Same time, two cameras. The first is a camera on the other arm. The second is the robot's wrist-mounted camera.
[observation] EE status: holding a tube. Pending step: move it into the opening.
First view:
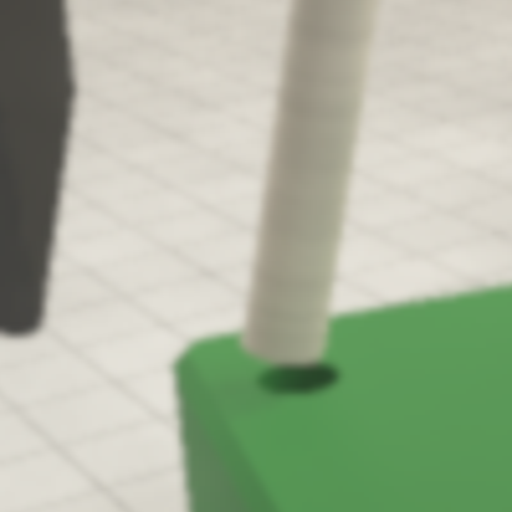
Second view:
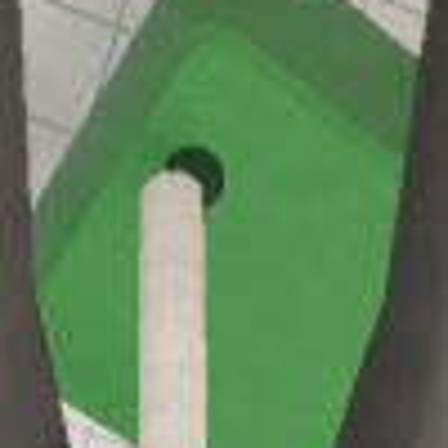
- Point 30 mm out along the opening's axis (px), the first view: x=273, y=82
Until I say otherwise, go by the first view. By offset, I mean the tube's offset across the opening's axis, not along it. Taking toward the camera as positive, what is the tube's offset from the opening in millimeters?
2.1 mm
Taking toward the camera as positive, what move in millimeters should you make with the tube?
-2.1 mm
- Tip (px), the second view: x=171, y=199
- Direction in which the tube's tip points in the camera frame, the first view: [-0.12, 0.92, 0.37]
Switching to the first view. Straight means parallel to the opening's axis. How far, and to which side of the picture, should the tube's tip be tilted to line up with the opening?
12.1° to the right
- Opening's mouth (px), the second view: x=192, y=179
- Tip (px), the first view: x=282, y=344
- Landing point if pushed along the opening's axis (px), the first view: x=286, y=387
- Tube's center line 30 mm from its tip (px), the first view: x=326, y=51
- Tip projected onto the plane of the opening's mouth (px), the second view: x=173, y=183
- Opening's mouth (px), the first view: x=298, y=377
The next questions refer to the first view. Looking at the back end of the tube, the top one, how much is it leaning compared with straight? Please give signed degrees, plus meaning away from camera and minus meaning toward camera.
-5.1°
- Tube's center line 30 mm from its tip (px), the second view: x=172, y=372
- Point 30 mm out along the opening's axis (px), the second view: x=175, y=300
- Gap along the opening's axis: 0.0045 m
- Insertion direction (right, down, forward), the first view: [0.09, 0.95, 0.29]
